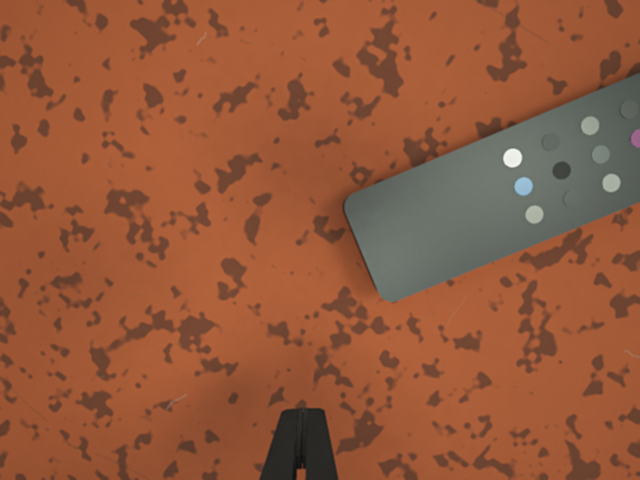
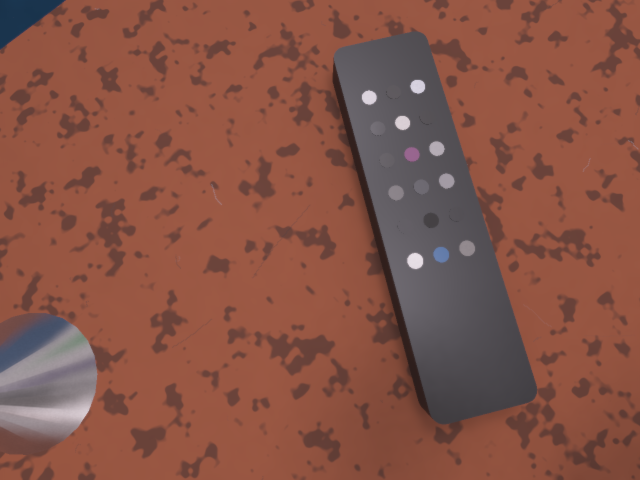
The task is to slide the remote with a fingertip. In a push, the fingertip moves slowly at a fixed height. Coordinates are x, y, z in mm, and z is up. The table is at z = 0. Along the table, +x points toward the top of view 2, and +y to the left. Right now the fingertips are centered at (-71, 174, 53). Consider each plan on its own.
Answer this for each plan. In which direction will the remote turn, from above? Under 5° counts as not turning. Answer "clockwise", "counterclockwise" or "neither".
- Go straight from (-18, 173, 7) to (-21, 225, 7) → clockwise
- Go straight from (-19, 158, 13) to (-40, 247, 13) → clockwise
